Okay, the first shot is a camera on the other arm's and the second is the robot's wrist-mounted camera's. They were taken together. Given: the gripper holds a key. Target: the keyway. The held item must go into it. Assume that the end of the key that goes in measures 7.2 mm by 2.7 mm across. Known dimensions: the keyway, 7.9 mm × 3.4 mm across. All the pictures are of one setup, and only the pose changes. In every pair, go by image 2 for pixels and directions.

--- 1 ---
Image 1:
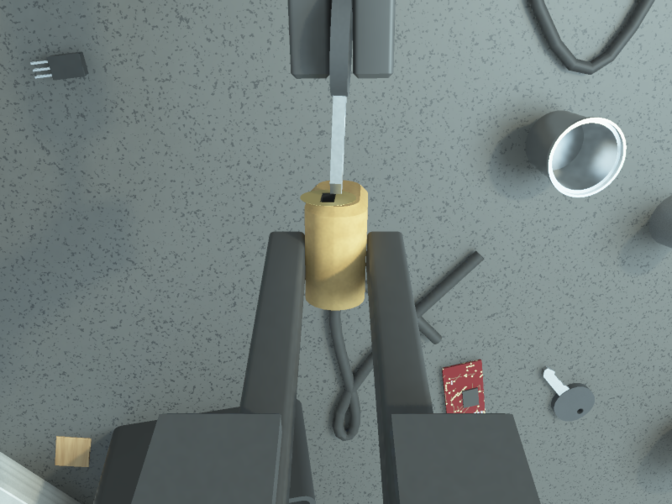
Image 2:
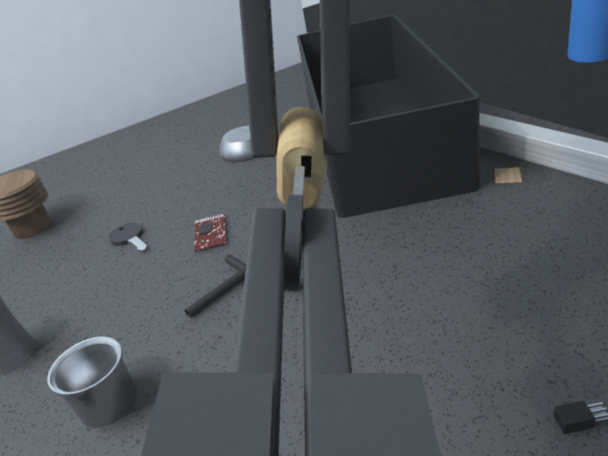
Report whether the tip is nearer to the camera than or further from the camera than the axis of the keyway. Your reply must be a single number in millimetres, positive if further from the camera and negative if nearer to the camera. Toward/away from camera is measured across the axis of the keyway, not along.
1.0
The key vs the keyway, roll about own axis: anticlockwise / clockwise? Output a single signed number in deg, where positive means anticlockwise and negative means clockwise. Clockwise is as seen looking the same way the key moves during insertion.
0
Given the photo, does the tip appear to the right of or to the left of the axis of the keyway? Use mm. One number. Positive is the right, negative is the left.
-1.8
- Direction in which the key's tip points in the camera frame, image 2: [0.04, -0.63, 0.77]
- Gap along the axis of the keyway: 0.9 mm

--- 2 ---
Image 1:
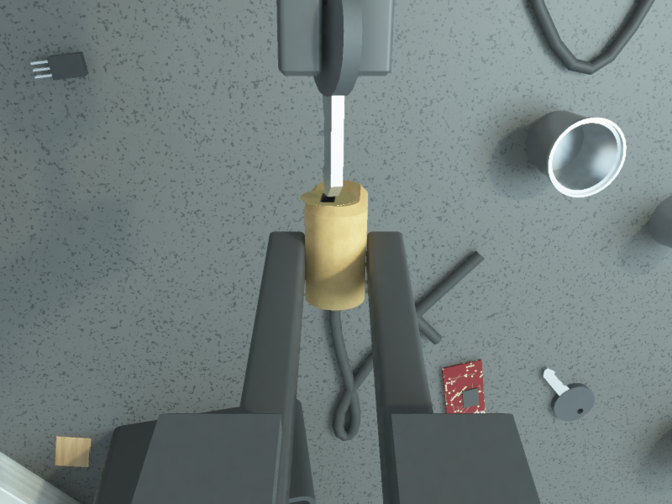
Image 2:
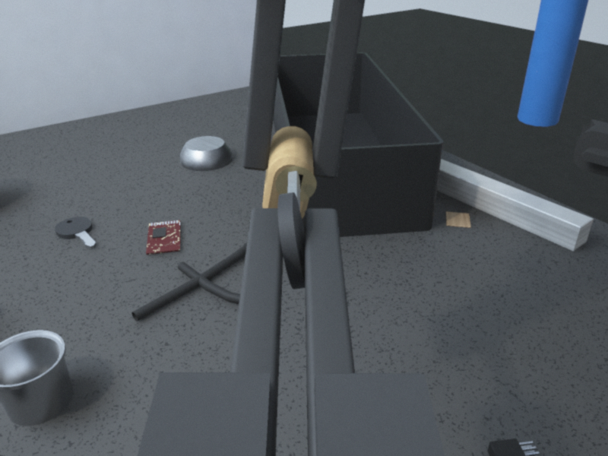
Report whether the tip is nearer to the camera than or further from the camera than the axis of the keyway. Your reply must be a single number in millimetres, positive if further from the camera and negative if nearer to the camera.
-3.7
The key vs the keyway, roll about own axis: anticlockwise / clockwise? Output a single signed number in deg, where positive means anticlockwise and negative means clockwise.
21
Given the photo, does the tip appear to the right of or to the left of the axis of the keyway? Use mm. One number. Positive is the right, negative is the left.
-0.4
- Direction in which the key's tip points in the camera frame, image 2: [-0.01, -0.57, 0.82]
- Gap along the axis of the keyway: 1.7 mm

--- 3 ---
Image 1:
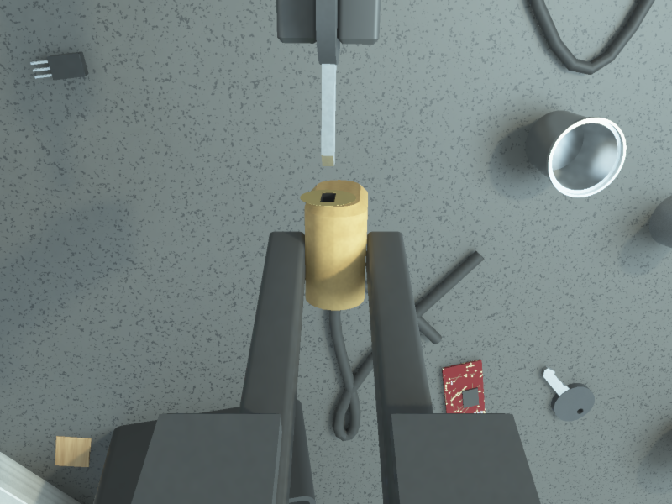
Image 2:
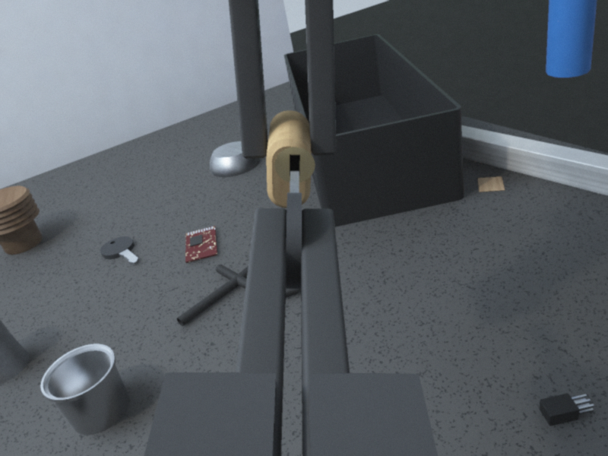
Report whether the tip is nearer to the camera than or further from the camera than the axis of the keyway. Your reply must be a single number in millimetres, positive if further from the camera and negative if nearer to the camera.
0.0
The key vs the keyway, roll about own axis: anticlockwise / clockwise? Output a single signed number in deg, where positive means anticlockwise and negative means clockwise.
0
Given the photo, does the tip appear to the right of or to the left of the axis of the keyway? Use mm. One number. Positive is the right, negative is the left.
0.0
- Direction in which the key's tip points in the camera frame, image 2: [-0.01, -0.57, 0.82]
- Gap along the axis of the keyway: 7.8 mm

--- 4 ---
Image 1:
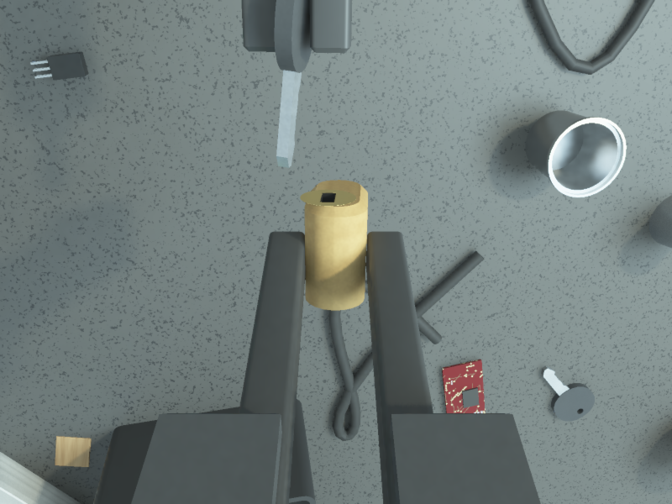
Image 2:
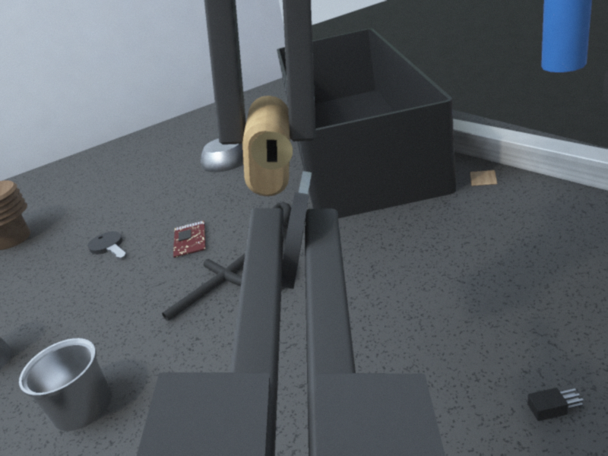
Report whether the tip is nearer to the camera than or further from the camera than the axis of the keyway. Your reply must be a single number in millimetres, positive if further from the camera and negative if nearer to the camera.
5.9
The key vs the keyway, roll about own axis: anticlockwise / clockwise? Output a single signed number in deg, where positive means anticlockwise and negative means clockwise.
-6
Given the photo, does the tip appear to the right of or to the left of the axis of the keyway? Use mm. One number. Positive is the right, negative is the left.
11.2
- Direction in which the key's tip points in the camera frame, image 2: [0.10, -0.56, 0.82]
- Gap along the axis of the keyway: 5.8 mm

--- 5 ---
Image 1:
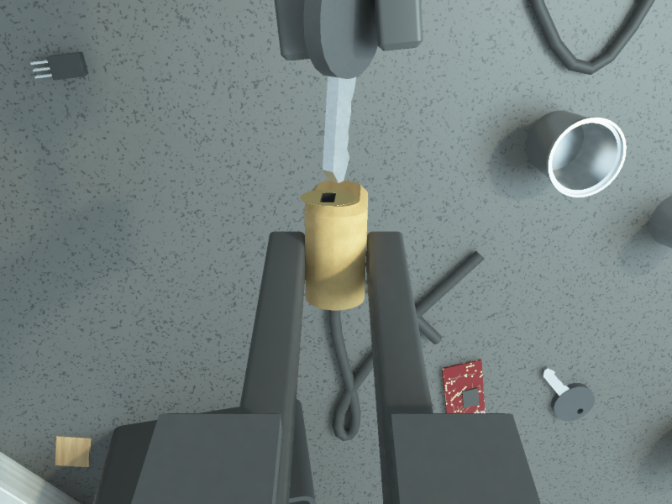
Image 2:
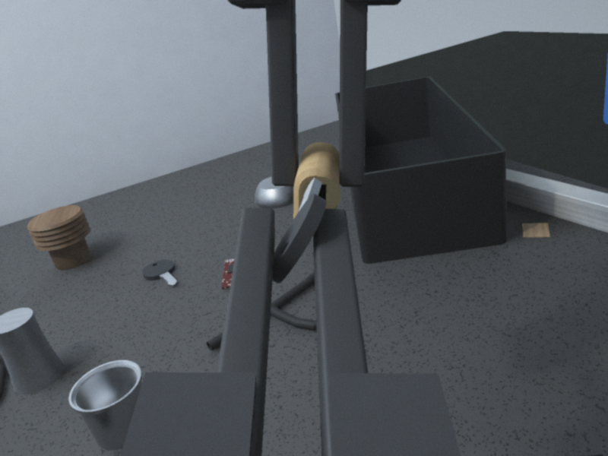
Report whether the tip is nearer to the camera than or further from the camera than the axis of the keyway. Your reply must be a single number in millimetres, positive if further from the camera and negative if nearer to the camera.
-6.0
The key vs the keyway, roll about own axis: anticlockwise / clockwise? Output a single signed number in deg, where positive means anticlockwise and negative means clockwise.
-29
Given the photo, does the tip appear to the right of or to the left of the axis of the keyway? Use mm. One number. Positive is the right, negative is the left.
-2.9
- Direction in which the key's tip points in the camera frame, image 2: [0.15, -0.48, 0.87]
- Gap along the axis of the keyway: 5.8 mm
